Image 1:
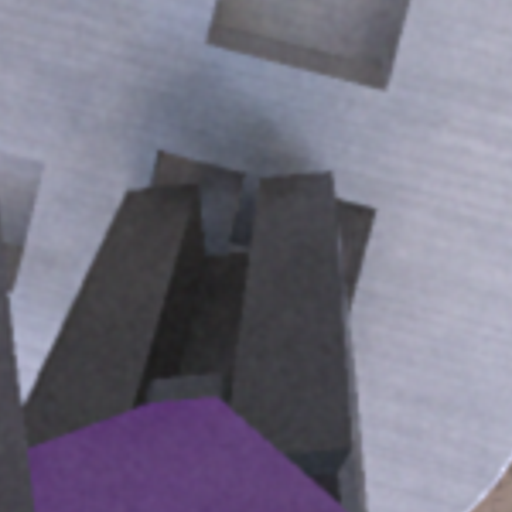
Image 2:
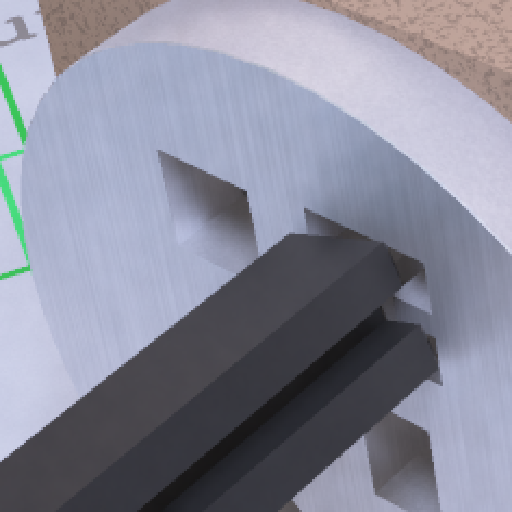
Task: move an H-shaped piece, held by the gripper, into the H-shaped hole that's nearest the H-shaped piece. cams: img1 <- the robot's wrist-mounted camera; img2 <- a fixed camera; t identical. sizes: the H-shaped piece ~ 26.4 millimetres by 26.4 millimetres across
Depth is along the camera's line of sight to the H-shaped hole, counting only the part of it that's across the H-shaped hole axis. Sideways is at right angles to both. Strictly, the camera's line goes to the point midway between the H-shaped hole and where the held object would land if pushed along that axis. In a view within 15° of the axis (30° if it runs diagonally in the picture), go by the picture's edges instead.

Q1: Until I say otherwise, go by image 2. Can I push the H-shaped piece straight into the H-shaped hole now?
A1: No. Roll the H-shaped piece 20.5 degrees clockwise, as seen from its rear end. Then push it straight in.
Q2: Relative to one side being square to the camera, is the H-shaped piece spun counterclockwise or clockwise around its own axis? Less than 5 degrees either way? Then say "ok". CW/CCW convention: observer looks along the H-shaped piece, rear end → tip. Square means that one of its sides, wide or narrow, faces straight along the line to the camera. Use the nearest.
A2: clockwise
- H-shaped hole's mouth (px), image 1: (239,286)
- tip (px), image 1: (241,280)
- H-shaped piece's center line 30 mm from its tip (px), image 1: (229,365)
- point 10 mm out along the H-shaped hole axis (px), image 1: (235,312)
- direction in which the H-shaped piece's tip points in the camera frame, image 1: [0.09, -0.03, 1.00]
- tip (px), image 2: (367,296)
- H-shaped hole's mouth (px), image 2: (372,296)
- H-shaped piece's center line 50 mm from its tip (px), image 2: (166,464)
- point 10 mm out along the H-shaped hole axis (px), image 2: (335,328)
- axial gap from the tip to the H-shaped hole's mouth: 0.4 mm
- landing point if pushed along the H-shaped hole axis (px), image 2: (369,295)
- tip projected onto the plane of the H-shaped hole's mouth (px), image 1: (241,279)
